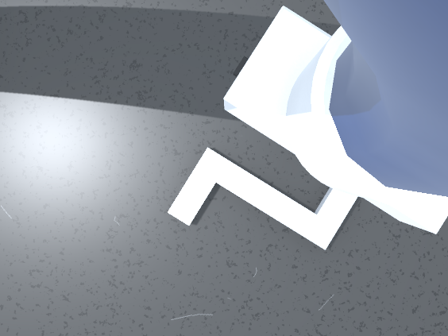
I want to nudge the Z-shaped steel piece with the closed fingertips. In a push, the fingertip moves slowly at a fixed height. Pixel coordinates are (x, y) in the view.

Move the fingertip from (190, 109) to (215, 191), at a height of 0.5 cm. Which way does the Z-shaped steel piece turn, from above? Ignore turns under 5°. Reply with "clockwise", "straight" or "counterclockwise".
counterclockwise
